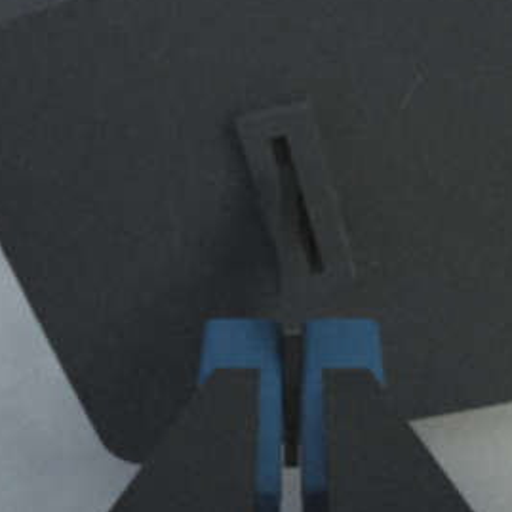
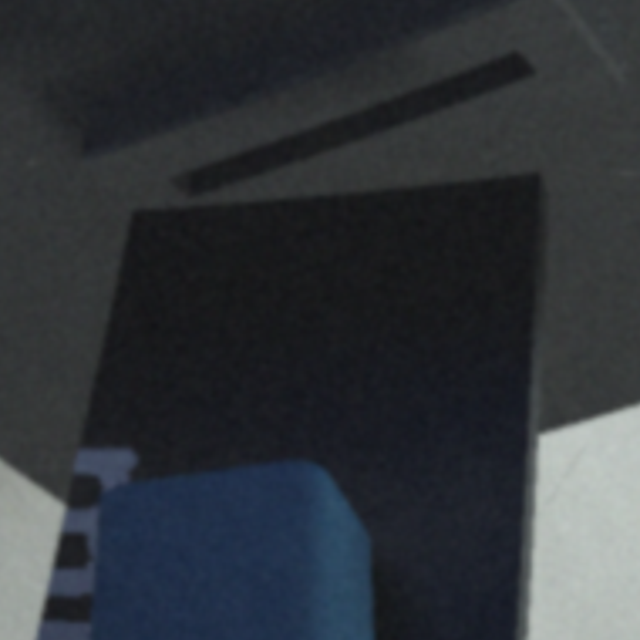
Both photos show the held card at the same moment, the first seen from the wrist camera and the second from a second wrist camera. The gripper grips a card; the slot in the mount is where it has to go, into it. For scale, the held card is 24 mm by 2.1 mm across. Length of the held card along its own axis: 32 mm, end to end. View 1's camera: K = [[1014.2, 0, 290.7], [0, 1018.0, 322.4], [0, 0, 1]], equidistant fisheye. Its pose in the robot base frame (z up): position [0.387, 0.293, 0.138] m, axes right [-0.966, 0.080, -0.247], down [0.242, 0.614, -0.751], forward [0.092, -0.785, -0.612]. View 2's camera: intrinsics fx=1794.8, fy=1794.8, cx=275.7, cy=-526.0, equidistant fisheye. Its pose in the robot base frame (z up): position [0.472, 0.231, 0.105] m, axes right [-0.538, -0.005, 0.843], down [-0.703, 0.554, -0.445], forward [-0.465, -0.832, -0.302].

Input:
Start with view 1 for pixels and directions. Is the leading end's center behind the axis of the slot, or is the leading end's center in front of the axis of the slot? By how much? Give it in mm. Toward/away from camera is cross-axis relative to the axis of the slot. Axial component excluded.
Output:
0.0 mm
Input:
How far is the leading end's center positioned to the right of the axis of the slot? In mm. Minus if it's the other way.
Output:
-1.3
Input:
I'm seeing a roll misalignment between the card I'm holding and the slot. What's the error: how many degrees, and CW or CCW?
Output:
14° CW
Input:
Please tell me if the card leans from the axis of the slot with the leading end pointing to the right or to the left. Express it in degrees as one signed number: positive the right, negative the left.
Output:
-1
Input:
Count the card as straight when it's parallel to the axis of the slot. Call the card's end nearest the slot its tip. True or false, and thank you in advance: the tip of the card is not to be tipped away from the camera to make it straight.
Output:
False
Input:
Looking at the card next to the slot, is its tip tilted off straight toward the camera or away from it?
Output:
Its tip is tilted off toward the camera.
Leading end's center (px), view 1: [288, 233]
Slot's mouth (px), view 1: [298, 208]
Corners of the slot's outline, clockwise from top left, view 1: [268, 138], [285, 134], [325, 271], [309, 274]
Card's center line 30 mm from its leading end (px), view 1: [291, 393]
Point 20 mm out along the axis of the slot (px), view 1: [298, 291]
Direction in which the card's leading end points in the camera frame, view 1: [-0.01, -0.70, 0.72]
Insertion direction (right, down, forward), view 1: [0.01, -0.63, 0.77]
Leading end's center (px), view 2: [335, 202]
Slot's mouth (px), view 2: [345, 130]
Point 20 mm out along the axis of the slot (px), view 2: [335, 415]
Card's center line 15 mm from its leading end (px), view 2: [304, 432]
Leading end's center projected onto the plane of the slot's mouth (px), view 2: [338, 117]
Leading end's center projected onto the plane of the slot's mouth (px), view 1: [289, 208]
